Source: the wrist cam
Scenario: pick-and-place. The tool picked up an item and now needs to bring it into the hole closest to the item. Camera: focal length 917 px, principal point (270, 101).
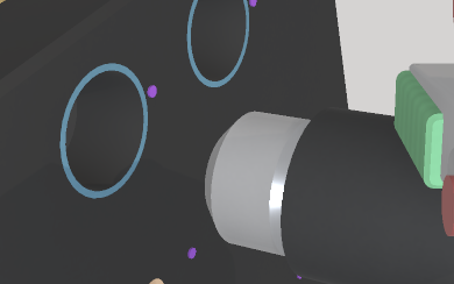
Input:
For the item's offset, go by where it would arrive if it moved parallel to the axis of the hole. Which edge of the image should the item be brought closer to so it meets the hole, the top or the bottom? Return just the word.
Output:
top
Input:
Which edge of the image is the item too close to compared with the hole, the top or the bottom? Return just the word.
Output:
bottom
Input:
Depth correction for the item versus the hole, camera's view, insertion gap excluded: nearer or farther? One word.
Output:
farther
